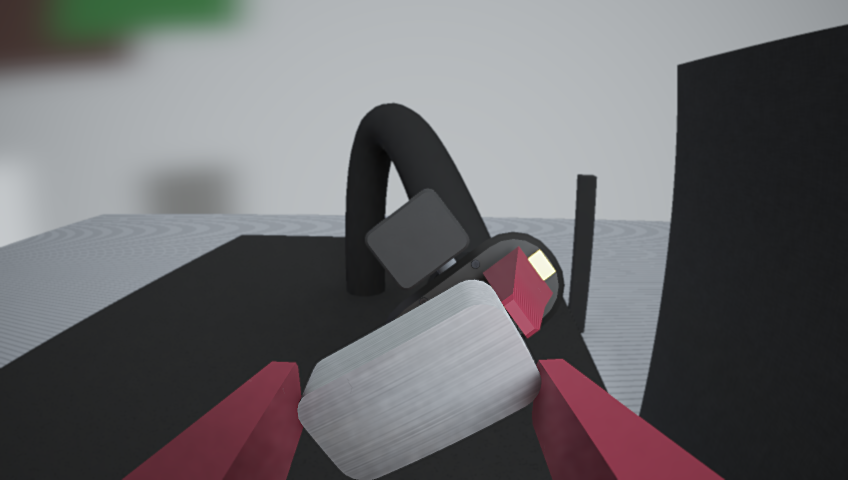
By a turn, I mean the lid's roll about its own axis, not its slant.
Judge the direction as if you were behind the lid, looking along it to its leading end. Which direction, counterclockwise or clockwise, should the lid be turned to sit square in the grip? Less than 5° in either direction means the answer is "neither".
Clockwise
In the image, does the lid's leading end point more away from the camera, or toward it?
Away
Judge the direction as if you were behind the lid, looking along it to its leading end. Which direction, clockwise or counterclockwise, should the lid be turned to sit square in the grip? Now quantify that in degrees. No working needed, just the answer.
Clockwise, 31°
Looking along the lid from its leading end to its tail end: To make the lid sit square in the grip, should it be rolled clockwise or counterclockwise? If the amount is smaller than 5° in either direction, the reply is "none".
Counterclockwise
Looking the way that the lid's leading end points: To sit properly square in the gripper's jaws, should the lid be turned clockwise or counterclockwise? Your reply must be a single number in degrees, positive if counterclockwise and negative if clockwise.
-31
